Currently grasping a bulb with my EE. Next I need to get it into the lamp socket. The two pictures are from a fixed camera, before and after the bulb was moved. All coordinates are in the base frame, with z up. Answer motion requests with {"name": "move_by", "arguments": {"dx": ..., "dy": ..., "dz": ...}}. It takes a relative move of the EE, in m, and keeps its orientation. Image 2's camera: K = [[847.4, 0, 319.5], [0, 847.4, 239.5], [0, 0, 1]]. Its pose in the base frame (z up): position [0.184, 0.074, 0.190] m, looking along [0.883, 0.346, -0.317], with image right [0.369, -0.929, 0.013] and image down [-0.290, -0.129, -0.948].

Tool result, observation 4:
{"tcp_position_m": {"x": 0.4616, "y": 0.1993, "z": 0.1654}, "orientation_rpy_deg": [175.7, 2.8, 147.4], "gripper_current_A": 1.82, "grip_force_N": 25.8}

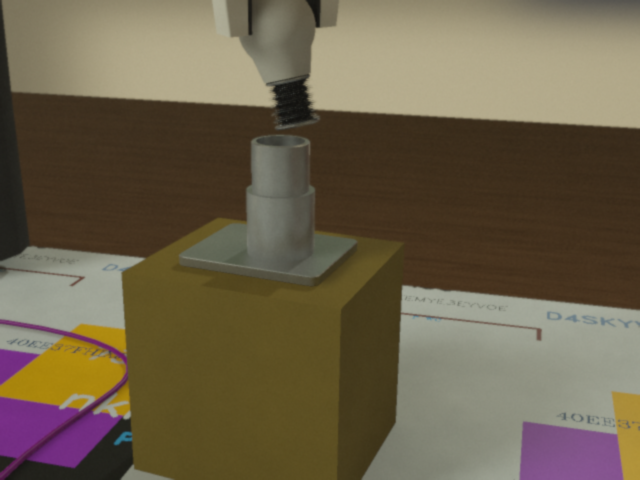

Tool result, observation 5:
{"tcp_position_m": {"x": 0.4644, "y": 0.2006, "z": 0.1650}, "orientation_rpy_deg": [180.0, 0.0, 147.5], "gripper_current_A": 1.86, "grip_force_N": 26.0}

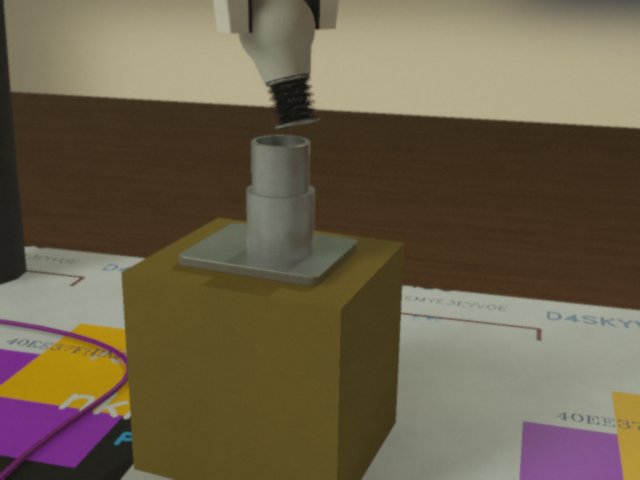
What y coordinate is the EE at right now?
0.2006
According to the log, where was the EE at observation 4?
{"x": 0.4616, "y": 0.1993, "z": 0.1654}
